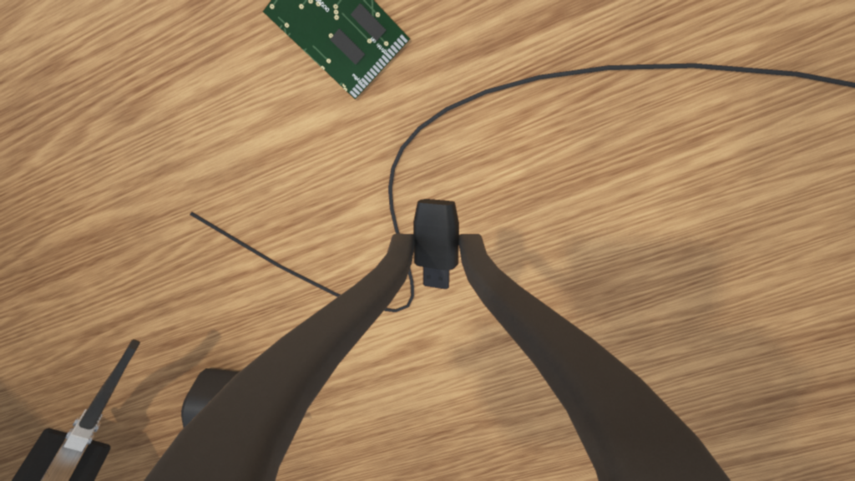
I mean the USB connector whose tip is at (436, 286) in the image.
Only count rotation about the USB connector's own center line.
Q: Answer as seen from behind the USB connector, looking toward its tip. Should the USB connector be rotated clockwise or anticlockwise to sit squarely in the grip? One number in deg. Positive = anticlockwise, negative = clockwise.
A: 21.0
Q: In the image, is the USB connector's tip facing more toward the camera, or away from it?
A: away
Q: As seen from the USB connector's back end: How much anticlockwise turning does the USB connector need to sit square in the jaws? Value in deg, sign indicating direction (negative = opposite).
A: 21.0
